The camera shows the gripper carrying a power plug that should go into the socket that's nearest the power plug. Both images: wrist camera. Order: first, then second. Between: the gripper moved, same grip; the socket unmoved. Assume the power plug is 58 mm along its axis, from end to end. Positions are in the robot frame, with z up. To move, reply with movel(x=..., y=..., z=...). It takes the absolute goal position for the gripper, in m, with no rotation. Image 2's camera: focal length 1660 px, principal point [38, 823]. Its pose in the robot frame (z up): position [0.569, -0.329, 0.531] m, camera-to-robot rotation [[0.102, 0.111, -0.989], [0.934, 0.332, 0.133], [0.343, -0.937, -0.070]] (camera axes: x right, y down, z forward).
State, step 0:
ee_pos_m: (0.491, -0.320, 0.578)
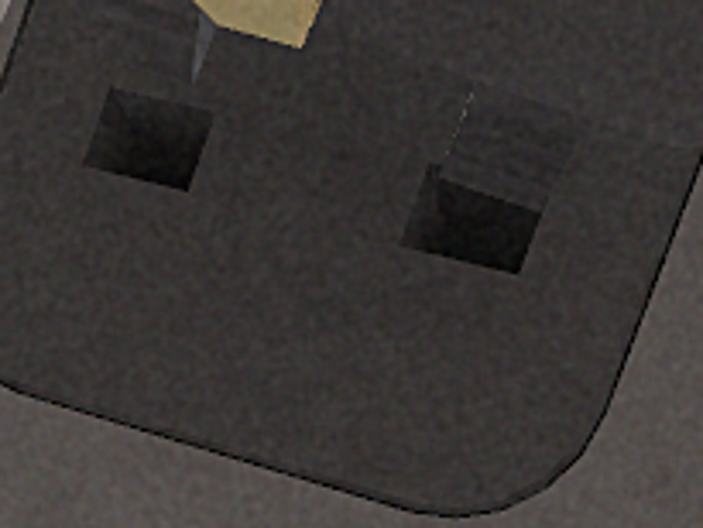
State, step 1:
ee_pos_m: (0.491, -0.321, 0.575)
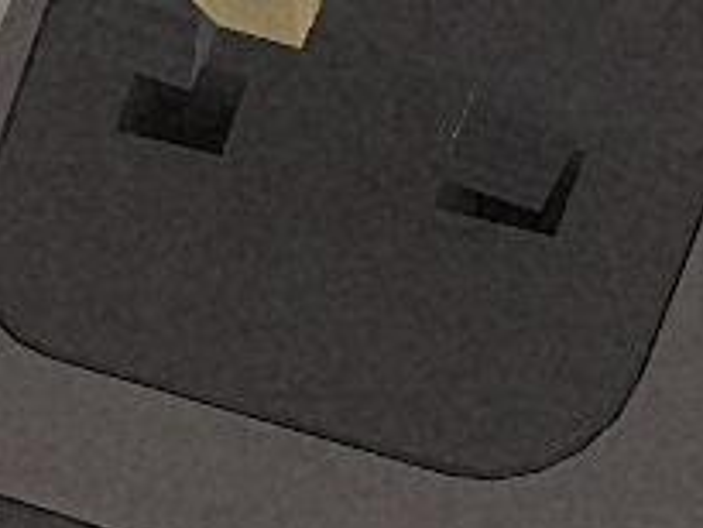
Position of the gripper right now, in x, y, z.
(0.491, -0.321, 0.575)
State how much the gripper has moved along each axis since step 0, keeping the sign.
(0.000, -0.001, -0.003)
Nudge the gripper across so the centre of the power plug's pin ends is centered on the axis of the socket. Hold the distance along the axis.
movel(x=0.491, y=-0.321, z=0.576)
